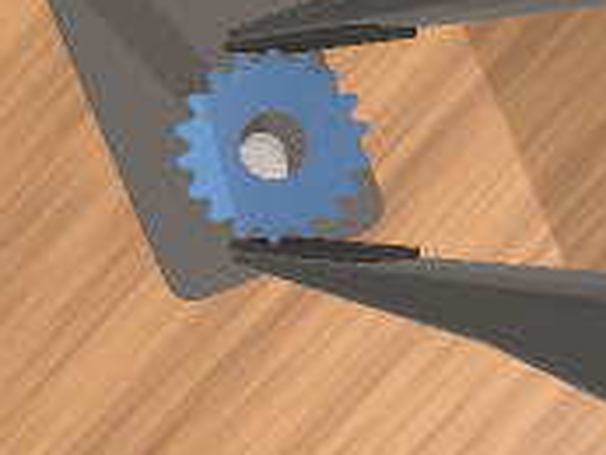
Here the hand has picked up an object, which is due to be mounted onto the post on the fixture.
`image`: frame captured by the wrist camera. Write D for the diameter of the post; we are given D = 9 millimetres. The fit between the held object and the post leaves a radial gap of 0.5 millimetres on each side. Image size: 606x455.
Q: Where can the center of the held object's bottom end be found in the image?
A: [273, 145]

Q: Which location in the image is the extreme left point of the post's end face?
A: [229, 172]

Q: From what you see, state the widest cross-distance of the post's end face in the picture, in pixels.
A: 58

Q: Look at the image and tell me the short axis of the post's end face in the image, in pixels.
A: 58

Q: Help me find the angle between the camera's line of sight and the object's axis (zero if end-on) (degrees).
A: 0

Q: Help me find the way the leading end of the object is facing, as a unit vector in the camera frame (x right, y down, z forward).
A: [0.02, -0.01, 1.00]

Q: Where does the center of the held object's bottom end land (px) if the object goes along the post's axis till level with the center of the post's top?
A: [273, 143]

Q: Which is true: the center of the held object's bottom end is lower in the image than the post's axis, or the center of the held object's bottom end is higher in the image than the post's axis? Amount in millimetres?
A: 5 mm higher

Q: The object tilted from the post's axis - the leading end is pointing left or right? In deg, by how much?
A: 0°

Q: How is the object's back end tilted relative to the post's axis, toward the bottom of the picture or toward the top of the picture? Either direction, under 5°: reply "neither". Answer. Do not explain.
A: neither

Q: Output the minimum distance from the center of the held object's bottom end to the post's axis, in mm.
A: 5
